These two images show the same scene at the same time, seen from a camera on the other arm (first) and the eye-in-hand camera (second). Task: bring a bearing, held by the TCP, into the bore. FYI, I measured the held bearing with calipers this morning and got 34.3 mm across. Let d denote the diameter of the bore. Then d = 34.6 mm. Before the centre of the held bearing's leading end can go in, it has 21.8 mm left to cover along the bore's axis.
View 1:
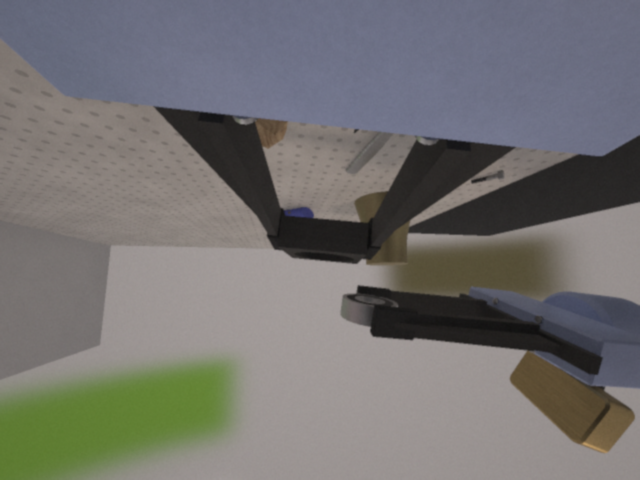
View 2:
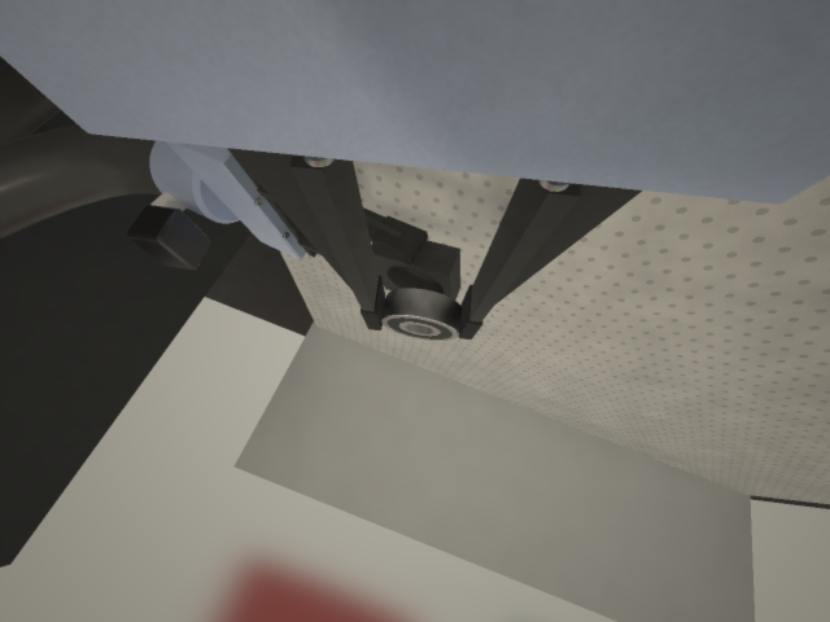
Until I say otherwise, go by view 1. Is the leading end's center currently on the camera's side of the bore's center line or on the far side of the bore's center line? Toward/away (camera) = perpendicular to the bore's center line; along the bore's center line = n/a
far side

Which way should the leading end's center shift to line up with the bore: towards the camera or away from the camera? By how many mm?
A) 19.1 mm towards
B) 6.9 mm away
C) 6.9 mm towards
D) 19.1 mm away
A

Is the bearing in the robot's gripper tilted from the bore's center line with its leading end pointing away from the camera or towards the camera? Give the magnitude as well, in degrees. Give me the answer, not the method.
10 degrees towards

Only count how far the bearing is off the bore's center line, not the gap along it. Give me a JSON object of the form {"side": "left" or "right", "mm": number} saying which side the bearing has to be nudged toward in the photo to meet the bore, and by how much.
{"side": "left", "mm": 29.1}

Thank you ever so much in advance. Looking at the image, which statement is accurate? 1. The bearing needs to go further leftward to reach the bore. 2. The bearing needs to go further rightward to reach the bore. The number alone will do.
1

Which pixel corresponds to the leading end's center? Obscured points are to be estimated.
(369, 299)

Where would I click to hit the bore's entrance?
(324, 257)

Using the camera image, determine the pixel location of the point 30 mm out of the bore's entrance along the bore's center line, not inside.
(318, 310)

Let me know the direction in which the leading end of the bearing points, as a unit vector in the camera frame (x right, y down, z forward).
[0.12, -0.99, -0.03]

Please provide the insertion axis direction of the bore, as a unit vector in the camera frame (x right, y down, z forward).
[0.10, -0.98, 0.15]

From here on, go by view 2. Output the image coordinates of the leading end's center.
(424, 304)

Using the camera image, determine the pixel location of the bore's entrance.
(415, 283)

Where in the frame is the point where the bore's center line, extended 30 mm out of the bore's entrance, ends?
(395, 331)

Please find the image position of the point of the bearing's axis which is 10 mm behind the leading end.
(420, 325)

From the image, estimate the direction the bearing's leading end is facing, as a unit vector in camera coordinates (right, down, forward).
[0.18, -0.94, 0.29]

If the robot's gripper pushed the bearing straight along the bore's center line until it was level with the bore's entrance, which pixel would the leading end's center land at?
(440, 263)

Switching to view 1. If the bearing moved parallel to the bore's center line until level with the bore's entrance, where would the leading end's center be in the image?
(372, 265)
